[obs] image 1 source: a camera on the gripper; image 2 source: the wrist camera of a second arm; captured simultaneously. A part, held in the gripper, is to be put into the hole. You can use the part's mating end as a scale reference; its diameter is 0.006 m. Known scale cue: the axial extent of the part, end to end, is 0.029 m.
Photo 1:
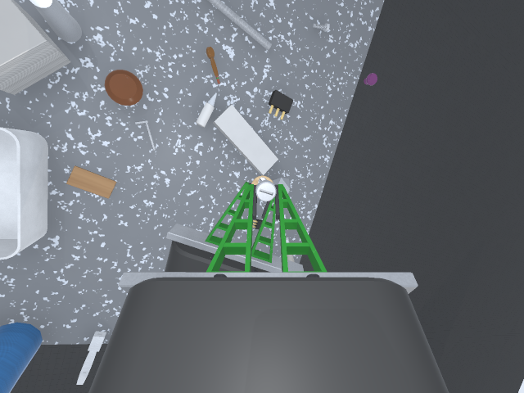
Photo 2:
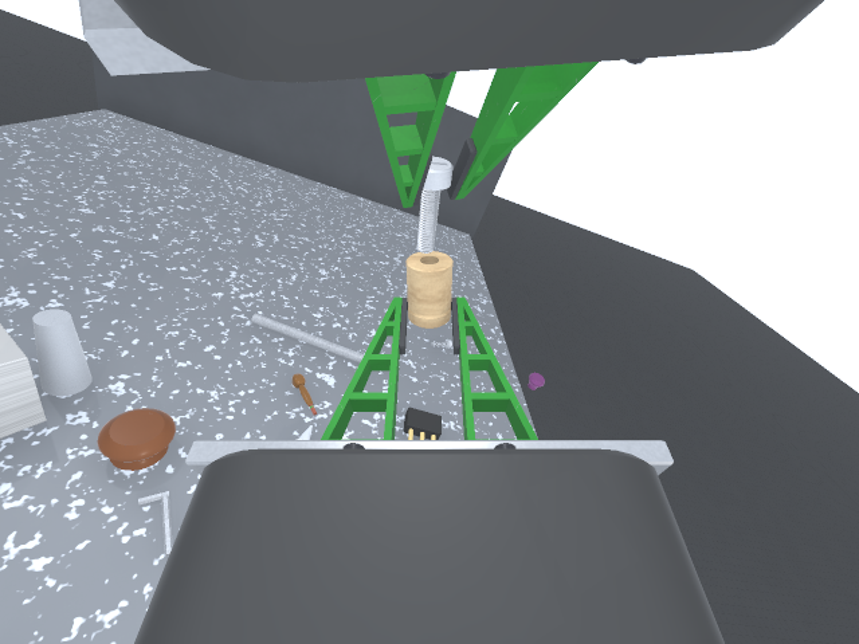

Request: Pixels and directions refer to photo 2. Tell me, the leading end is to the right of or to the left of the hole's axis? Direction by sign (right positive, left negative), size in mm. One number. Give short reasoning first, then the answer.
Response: Leading end at [425, 248], hole at [429, 260]
Gap along the axis ≈ 2.4 mm
Pushed straight in, it lands at [425, 255]
Its miss has a component of 4.2 px left
Scale that way ≈ 2.89 px/mm
Offset = 4.2 / 2.89 = 1.5 mm
Answer: -1.5
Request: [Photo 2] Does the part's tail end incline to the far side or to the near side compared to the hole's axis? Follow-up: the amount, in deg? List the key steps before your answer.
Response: If it were straight, the part would be seen about 66° from end-on
It's seen about 57° from end-on
Its tail end leans 66 - 57 = 9° to the near side, so its leading end points to the far side
Answer: Near side, 9°
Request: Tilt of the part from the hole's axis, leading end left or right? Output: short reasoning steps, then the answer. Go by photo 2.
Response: Leading end at [425, 248]
20 mm back along its center line: [430, 193]
If it were straight, that would be at [424, 189]
The difference has a component of 6.0 px right
At about 3.2 px/mm, that's 6.0 / 3.2 = 1.9 mm
Its tail end leans asin(1.9 / 20) = 5° that way, so its leading end points left
Answer: Left
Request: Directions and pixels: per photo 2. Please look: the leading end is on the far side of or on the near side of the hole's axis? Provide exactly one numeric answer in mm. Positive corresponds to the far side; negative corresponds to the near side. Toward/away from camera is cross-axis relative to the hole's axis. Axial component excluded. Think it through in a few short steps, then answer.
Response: Leading end at [425, 248], hole at [429, 260]
Gap along the axis ≈ 2.4 mm
Pushed straight in, it lands at [425, 255]
Its miss has a component of 4.8 px to the far side
Scale that way ≈ 1.25 px/mm
Offset = 4.8 / 1.25 = 3.8 mm
Answer: 3.8
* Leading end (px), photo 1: [262, 181]
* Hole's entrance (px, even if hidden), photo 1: [262, 187]
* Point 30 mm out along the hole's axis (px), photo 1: [264, 189]
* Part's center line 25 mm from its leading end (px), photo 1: [265, 190]
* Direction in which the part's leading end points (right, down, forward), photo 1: [-0.07, -0.26, 0.96]
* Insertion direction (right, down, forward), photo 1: [-0.03, -0.08, 1.00]
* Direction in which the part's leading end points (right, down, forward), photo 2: [-0.10, 0.72, 0.69]
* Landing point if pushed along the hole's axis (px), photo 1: [262, 181]
